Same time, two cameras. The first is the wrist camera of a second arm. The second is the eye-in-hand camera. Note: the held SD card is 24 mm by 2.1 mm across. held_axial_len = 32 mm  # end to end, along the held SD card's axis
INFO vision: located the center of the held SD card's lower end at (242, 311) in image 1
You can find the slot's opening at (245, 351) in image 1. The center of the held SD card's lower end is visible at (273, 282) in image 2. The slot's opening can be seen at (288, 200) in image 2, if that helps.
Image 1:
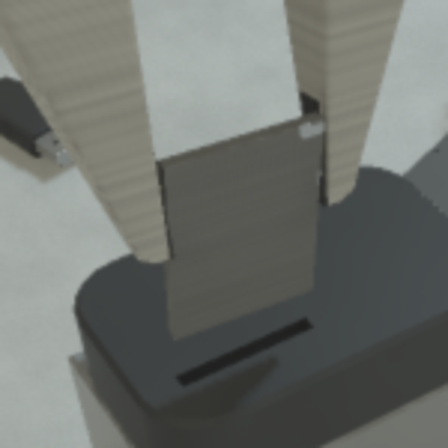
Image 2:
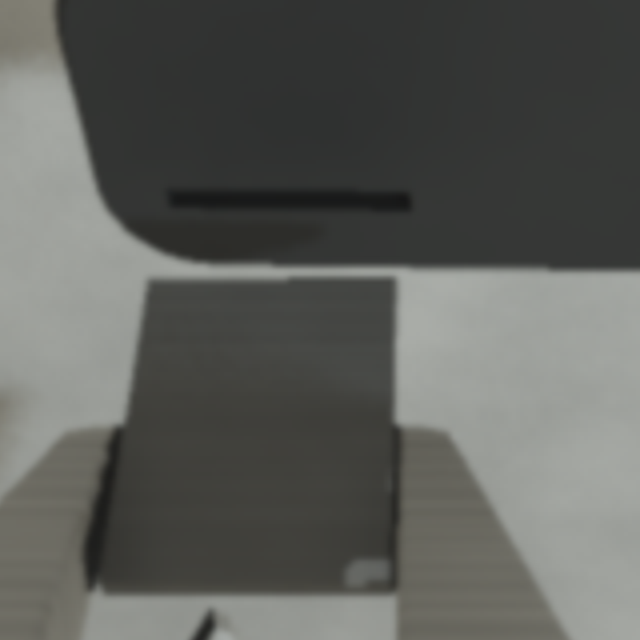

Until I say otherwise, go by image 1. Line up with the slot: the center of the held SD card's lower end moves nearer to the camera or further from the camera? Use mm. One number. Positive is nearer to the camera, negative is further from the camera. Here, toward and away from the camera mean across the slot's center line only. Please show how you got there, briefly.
Image 1: leading end at (242, 311), slot at (245, 351)
Image 2: leading end at (273, 282), slot at (288, 200)
Let g be the gap along the axis, d the offset away from image 1's camera, and s the offset to the right in image 1
s ≈ 0.1 mm
In image 1 it looks 6.2 mm out along the axis: 0.7 g + 0.72 d = 6.2
In image 2 it looks 8.0 mm out along the axis: 0.73 g - 0.66 d + 0.17 s = 8.0
Solving: g = 10.0 mm, d = -1.1 mm
So: -1.1
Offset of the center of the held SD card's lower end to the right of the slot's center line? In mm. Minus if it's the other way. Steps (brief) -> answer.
Leading end at (242, 311), slot at (245, 351)
Gap along the axis ≈ 10.0 mm
Pushed straight in, it lands at (246, 356)
Its miss has a component of 0.6 px to the right
Scale that way ≈ 6.15 px/mm
Offset = 0.6 / 6.15 = 0.1 mm
So: 0.1
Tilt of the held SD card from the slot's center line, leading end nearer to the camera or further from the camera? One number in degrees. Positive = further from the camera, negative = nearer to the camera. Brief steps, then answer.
If it were straight, the held SD card would be seen about 46° from end-on
It's seen about 45° from end-on
Its tail end leans 46 - 45 = 1° nearer to the camera, so its leading end points further from the camera
So: 1
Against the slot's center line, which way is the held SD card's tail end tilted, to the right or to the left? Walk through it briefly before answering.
Leading end at (242, 311)
30 mm back along its center line: (242, 151)
If it were straight, that would be at (227, 148)
The difference has a component of 15.0 px to the right
At about 7.44 px/mm, that's 15.0 / 7.44 = 2.0 mm
Its tail end leans asin(2.0 / 30) = 4° that way, so its leading end points to the left
So: right
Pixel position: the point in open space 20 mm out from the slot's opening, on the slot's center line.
(236, 257)
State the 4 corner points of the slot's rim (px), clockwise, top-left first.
(174, 376), (305, 317), (314, 327), (183, 387)
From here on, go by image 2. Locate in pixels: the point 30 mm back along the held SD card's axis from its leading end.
(247, 568)
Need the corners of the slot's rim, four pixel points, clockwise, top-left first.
(165, 188), (410, 191), (411, 211), (169, 208)
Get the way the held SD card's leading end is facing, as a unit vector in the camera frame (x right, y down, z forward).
[0.01, -0.70, 0.71]
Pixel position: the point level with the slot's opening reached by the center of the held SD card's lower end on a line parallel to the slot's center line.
(285, 207)
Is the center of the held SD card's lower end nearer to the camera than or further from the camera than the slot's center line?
further
